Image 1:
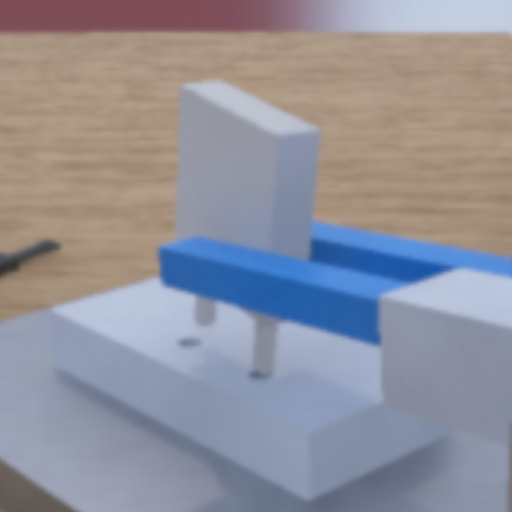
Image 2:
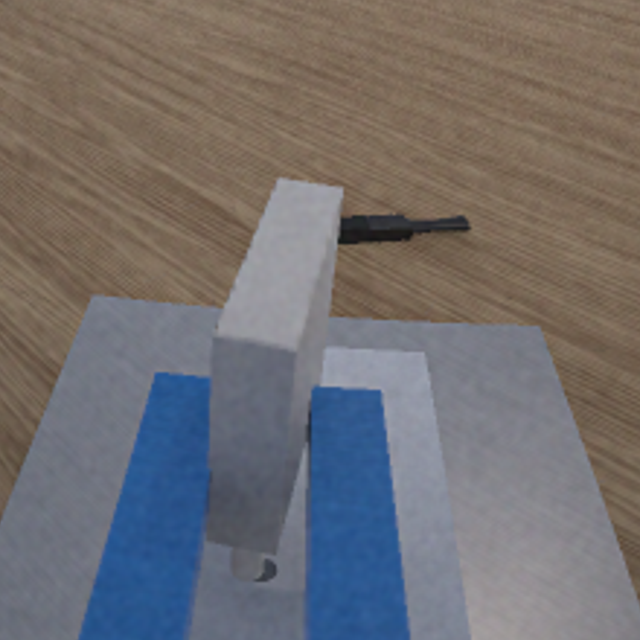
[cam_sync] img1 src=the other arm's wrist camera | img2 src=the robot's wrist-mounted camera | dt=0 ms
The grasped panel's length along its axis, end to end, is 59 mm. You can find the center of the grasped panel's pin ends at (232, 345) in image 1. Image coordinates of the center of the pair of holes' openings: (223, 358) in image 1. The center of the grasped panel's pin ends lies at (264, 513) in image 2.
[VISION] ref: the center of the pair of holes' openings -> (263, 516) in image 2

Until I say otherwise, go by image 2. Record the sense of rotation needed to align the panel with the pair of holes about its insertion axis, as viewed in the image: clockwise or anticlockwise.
anticlockwise
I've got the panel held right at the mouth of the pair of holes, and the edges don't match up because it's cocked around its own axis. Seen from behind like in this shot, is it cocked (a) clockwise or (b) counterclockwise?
a
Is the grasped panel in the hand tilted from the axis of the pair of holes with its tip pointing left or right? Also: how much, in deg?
0°
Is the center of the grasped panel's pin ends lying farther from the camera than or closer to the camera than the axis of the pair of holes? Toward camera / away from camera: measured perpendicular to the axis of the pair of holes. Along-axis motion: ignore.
Closer
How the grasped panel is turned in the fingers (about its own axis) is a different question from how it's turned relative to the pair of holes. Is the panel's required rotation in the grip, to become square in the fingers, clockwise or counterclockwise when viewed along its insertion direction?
Counterclockwise
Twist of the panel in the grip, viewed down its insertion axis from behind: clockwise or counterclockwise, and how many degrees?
Clockwise 9°
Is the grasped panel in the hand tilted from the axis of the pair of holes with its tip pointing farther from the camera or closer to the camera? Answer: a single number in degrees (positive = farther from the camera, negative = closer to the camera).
6
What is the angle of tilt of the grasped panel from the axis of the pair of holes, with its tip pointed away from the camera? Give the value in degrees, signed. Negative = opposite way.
6
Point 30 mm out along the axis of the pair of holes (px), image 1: (221, 241)
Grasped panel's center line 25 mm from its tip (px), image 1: (238, 250)
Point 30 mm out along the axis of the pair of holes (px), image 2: (274, 393)
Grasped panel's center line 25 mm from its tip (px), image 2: (272, 419)
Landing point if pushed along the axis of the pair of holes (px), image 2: (262, 530)
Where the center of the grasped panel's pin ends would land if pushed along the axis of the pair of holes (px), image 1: (233, 362)
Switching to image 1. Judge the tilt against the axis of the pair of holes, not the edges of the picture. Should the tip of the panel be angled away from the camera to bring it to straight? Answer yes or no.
no
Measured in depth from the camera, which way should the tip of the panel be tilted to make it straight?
Toward the camera
